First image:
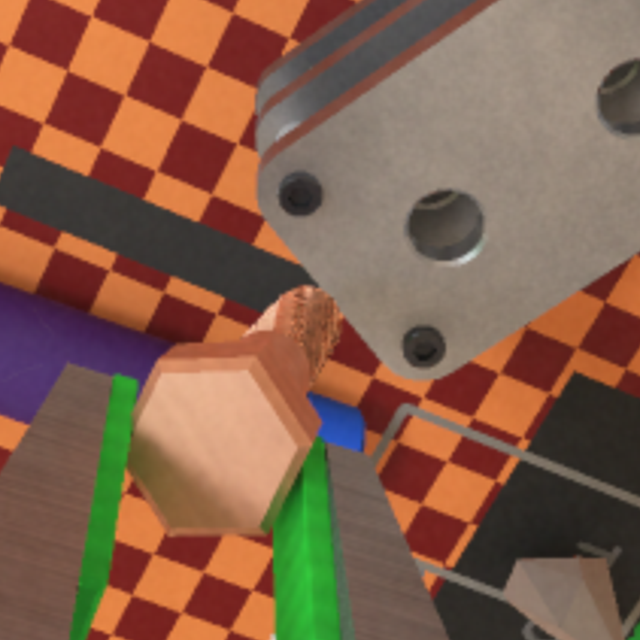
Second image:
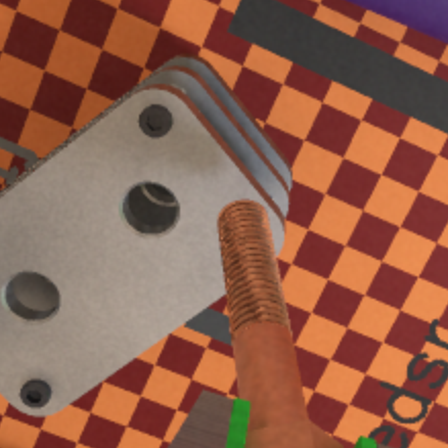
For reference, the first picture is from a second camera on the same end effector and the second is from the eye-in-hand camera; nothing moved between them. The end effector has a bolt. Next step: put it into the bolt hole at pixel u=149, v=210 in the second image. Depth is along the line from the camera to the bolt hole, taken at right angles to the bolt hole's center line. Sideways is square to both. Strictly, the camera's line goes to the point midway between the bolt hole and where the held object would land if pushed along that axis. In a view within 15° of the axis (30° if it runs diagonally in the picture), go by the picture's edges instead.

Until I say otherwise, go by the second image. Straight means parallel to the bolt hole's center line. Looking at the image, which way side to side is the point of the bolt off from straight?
Left

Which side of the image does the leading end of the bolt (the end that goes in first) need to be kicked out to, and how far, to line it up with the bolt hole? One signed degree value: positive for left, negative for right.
-17°

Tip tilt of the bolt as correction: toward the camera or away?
As correction, the tip should be tilted 13° away from the camera.

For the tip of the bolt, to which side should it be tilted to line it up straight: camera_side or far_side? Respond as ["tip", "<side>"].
["tip", "far_side"]

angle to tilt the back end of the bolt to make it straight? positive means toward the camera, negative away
+13°

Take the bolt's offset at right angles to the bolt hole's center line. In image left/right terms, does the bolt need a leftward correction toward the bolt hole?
Yes

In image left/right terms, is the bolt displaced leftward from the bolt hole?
No

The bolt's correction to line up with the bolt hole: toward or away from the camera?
Away

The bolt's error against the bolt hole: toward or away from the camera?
Toward
